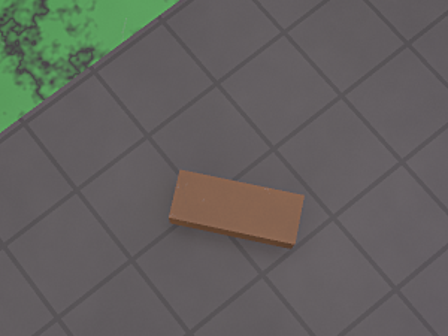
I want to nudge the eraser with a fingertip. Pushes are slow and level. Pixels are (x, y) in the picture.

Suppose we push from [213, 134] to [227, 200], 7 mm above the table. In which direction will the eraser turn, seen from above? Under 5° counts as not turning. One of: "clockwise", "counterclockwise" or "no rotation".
counterclockwise
